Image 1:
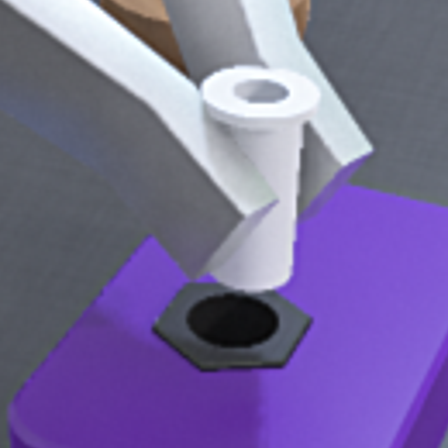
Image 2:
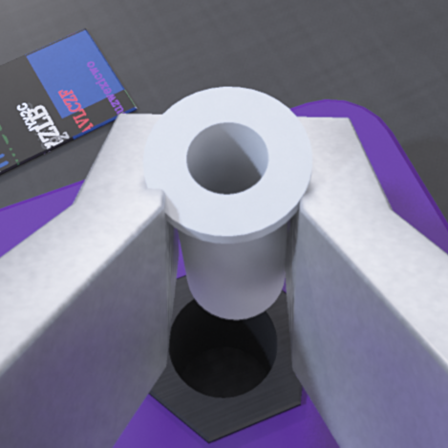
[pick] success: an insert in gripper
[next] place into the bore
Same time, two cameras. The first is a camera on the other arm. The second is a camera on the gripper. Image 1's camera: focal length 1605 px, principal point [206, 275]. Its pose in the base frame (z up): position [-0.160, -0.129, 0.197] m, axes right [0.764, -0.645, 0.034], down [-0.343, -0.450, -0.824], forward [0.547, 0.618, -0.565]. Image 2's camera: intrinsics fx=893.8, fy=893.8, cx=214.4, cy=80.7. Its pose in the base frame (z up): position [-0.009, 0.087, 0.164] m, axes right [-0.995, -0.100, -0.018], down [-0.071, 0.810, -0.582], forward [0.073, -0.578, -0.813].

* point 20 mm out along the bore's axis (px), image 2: [221, 291]
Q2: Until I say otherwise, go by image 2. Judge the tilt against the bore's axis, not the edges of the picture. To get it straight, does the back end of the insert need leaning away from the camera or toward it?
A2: Away from the camera
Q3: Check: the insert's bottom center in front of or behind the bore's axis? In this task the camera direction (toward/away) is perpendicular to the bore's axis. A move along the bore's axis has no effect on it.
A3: behind
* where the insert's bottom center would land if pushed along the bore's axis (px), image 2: [235, 309]
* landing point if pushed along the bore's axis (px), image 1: [246, 337]
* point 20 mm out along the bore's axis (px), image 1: [238, 225]
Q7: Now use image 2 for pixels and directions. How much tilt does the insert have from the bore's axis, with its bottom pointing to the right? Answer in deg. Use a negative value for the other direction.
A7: 2
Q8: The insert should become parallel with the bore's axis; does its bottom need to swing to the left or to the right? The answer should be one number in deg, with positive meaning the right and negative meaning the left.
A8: -2
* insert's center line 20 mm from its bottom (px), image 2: [231, 209]
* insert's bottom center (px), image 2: [235, 271]
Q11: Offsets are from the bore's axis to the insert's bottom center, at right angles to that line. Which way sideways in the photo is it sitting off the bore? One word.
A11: right
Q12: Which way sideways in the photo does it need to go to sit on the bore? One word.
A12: left
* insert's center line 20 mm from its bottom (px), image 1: [256, 164]
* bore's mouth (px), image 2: [222, 342]
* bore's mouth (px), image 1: [232, 320]
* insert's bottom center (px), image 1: [250, 268]
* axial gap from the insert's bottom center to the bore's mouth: 15 mm
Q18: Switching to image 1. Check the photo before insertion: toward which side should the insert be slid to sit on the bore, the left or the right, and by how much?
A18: The left, 3 mm
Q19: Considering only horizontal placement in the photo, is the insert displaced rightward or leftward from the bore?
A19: It's displaced rightward.
